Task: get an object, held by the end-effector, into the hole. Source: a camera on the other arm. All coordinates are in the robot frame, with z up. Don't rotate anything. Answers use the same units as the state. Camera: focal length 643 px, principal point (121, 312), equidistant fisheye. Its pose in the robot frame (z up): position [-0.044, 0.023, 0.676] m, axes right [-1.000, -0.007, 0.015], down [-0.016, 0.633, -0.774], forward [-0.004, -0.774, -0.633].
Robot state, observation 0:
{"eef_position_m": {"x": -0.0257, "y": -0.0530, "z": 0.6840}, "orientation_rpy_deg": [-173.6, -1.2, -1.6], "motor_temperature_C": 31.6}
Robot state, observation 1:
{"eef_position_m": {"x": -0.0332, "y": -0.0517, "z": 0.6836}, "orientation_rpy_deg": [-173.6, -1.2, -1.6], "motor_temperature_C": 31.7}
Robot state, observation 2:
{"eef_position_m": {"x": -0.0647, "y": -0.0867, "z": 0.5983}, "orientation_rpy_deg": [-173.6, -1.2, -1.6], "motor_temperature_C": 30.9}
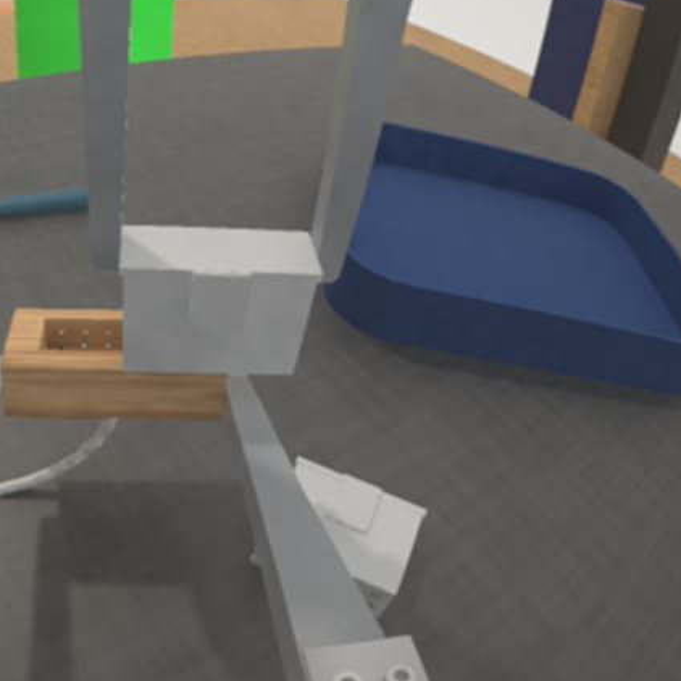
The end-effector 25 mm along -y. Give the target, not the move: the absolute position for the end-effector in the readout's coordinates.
{"x": -0.0647, "y": -0.1117, "z": 0.5983}

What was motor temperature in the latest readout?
30.9 C
